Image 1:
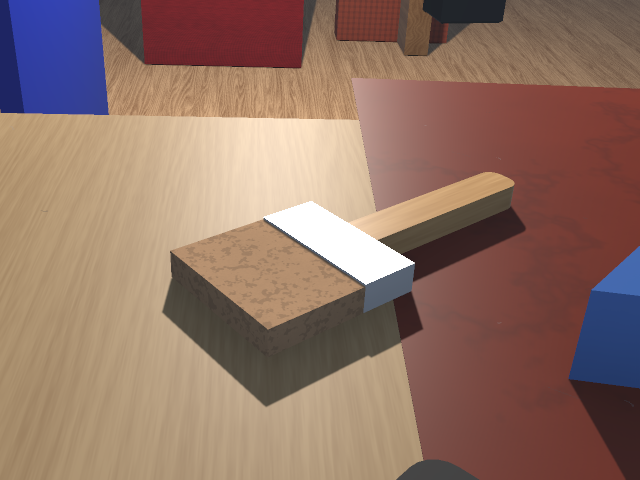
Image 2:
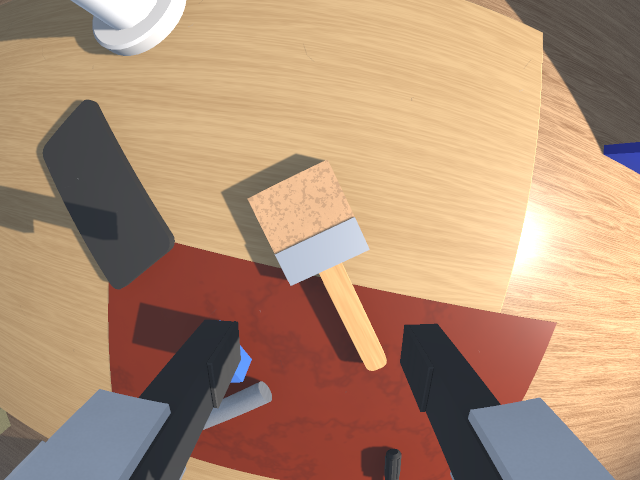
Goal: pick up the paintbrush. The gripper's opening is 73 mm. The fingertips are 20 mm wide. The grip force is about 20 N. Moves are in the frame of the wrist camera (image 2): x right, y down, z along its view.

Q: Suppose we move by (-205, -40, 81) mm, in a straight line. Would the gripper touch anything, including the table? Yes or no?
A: No

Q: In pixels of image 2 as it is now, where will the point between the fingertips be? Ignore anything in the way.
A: (73, 247)

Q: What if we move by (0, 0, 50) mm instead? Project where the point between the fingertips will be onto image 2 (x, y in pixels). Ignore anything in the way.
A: (320, 318)

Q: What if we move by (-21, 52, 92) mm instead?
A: (291, 371)

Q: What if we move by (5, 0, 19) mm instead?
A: (330, 332)

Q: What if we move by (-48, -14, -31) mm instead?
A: (189, 330)
